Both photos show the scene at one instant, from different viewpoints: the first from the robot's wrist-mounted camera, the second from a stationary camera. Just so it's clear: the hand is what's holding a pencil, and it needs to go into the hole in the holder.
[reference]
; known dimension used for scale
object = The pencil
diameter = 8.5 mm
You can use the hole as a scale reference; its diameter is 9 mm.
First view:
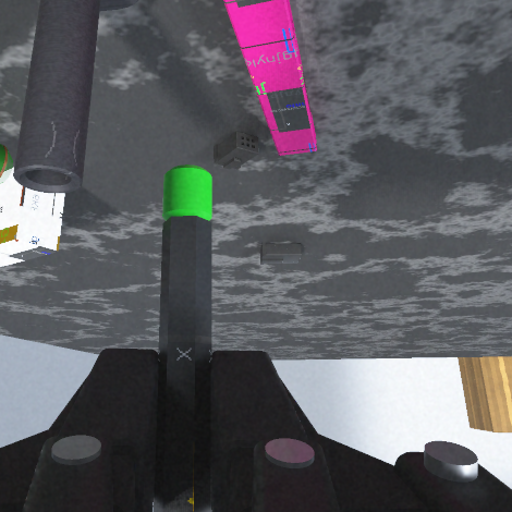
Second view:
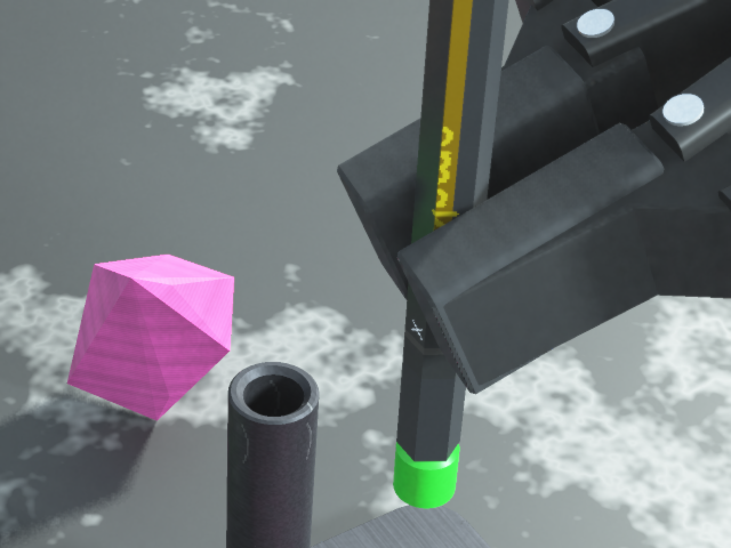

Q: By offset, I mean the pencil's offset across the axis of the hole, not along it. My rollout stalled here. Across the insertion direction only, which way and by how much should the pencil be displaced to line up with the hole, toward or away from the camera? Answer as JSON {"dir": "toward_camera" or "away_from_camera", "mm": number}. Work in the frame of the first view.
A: {"dir": "away_from_camera", "mm": 15}
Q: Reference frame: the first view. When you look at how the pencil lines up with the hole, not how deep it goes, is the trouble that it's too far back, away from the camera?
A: No
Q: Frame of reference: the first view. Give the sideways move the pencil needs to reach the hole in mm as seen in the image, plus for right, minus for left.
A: -26 mm
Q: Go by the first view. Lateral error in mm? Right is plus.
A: 26 mm
